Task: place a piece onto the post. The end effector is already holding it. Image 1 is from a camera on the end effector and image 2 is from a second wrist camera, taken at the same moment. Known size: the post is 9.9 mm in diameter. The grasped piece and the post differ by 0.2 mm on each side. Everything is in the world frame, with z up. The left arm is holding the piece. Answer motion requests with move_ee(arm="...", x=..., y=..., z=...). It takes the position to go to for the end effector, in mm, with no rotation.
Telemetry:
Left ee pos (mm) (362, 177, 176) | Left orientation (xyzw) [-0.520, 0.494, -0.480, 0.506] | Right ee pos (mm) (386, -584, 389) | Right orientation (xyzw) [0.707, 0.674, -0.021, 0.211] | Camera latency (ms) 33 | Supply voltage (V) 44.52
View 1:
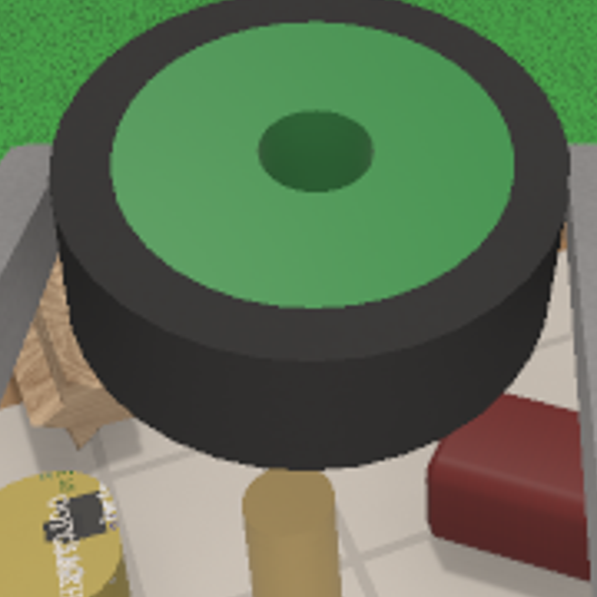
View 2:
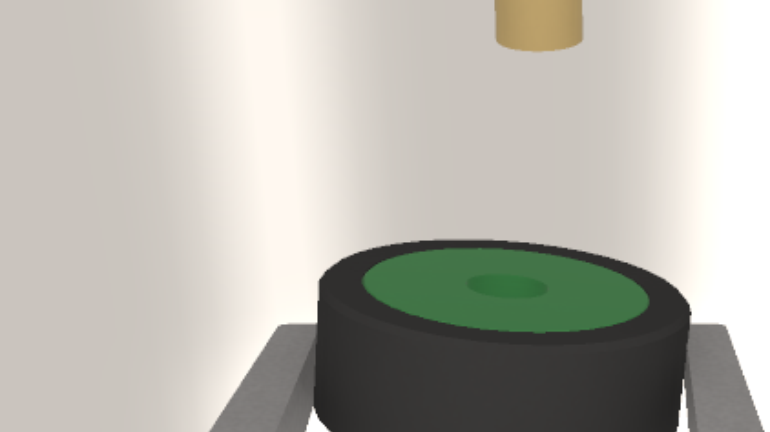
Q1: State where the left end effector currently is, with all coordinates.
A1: (362, 177, 176)
